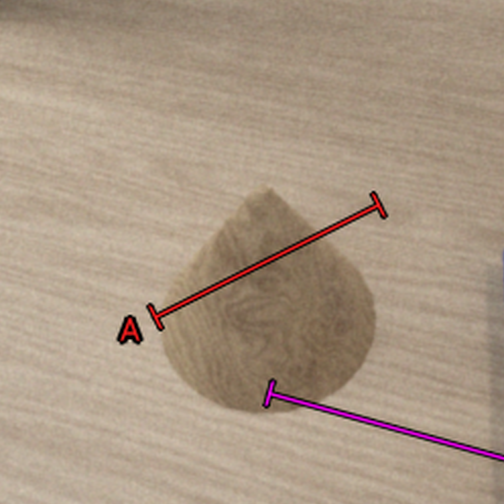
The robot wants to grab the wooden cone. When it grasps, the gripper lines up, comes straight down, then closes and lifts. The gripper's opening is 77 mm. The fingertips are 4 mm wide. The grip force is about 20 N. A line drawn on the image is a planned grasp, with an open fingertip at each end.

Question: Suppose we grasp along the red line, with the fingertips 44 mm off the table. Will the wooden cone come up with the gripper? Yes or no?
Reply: No
